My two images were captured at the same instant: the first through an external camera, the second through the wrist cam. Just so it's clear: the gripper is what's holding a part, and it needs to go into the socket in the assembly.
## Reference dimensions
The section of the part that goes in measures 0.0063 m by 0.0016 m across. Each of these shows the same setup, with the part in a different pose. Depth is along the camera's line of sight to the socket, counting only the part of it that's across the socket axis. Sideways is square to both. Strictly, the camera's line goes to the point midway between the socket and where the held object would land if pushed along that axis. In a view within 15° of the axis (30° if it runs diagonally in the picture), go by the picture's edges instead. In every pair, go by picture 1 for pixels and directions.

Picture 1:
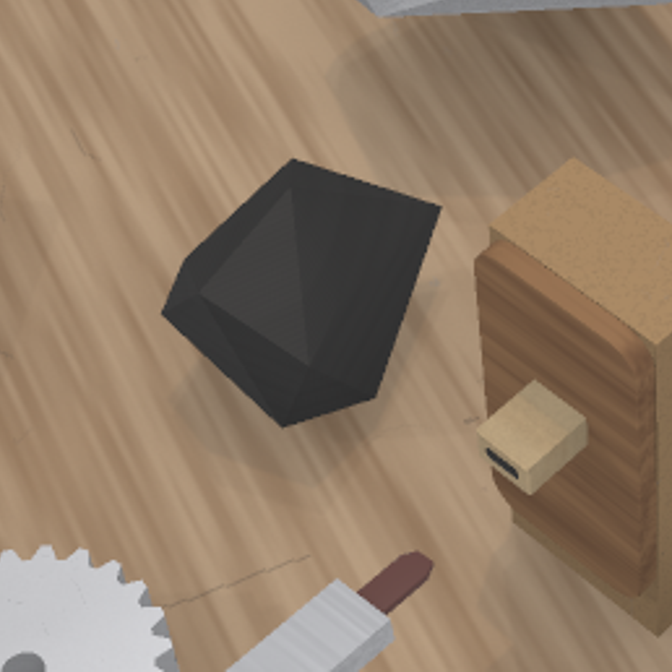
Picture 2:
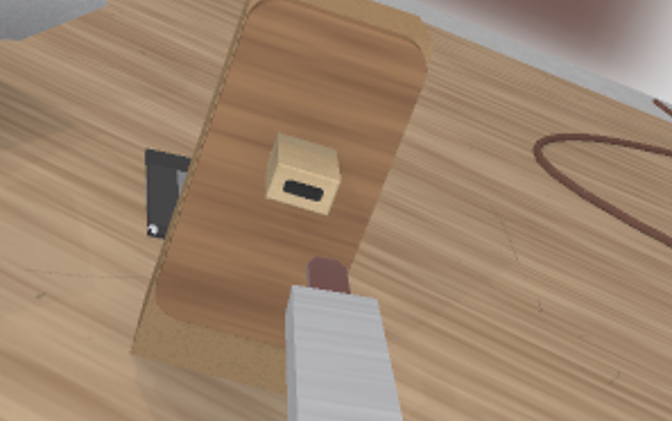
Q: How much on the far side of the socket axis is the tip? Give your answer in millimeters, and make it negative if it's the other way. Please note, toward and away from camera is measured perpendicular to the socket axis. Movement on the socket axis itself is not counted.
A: -1.0

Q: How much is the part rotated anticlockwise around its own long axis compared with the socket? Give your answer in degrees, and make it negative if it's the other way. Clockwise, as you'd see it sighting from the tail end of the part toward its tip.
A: 7

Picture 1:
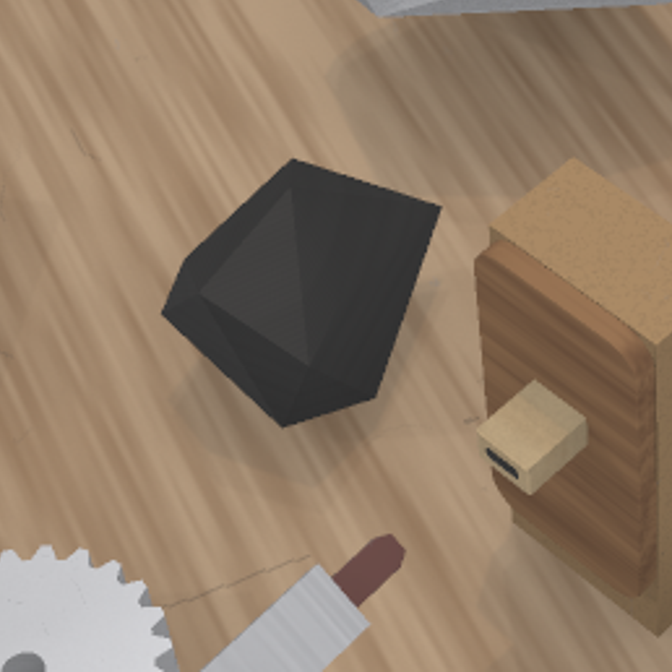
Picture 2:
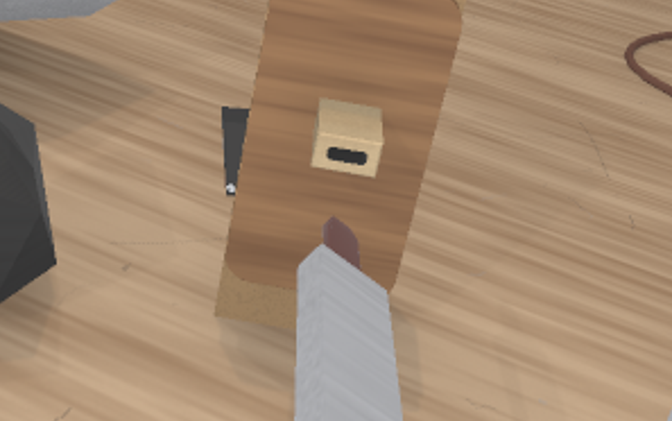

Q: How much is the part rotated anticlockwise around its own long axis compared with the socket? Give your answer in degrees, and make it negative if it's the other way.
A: -31
